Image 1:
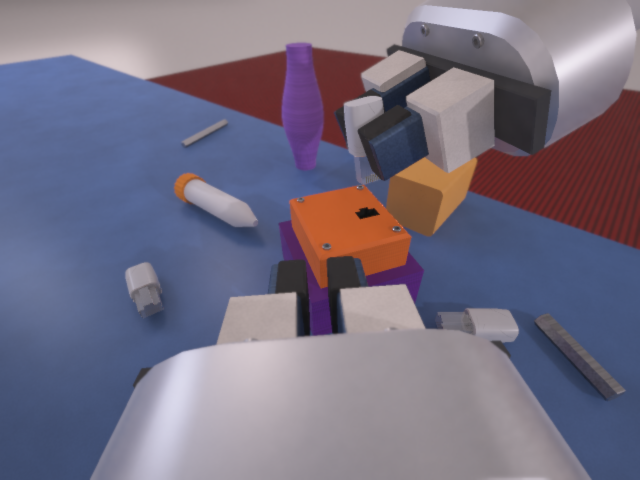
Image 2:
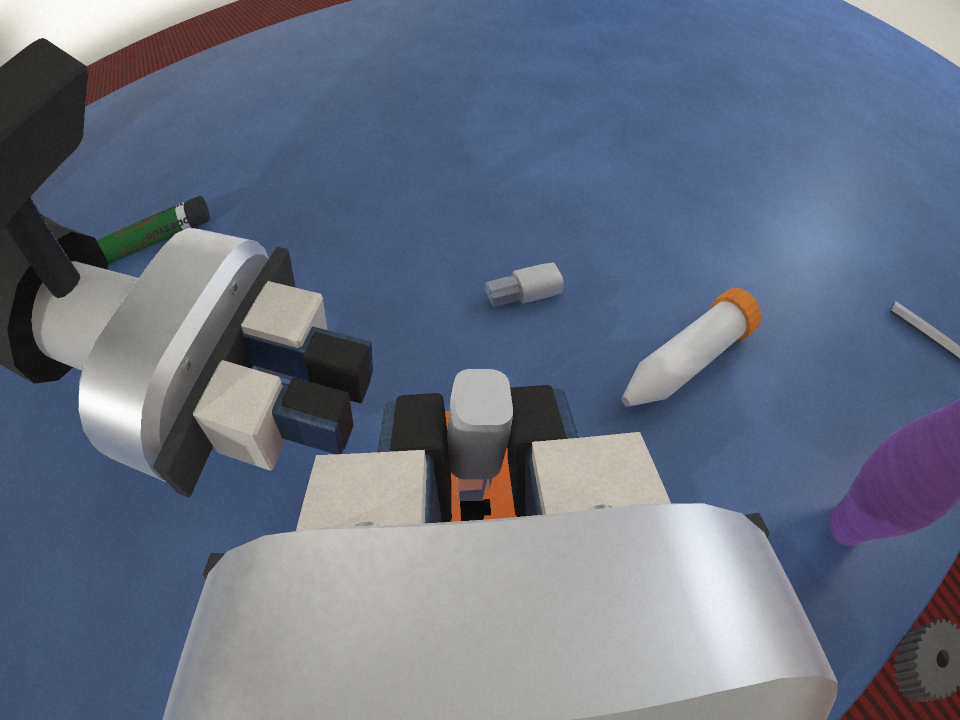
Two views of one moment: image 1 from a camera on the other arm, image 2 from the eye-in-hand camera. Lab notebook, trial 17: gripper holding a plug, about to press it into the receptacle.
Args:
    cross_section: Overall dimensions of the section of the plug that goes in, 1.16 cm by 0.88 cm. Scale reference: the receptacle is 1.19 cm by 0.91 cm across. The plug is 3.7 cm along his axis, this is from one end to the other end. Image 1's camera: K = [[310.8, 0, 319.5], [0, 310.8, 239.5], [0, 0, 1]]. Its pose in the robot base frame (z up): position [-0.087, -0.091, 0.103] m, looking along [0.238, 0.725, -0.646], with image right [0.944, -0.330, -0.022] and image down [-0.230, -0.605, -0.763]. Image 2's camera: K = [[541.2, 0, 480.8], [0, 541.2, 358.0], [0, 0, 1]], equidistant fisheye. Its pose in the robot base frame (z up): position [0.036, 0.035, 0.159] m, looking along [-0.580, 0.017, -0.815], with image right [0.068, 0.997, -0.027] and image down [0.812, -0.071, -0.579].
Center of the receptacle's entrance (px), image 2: (471, 508)
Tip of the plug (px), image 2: (468, 482)
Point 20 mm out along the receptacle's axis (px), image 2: (468, 483)
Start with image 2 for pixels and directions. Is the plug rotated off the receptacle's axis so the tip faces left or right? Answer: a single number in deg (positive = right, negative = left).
-8.4
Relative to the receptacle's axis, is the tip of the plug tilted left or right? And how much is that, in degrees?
Left, 8.4 degrees
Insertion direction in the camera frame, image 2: [0.03, 0.58, 0.81]
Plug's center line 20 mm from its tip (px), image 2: (475, 440)
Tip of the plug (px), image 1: (370, 179)
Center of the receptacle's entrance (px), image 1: (367, 213)
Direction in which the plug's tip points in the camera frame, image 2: [-0.10, 0.68, 0.73]
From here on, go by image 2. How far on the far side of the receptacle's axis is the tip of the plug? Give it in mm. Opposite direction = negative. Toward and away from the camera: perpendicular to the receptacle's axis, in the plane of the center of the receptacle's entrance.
0
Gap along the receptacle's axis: 21 mm
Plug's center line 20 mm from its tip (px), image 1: (366, 139)
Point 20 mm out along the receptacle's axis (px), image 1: (370, 180)
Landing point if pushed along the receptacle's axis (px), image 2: (471, 508)
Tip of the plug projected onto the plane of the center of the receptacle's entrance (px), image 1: (367, 213)
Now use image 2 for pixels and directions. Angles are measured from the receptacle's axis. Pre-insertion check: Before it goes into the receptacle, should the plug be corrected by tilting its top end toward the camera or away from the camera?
Its top end should be tilted 6.4° toward the camera.
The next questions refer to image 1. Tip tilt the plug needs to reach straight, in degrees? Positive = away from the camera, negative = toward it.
+3.8°
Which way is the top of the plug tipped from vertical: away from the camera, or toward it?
away
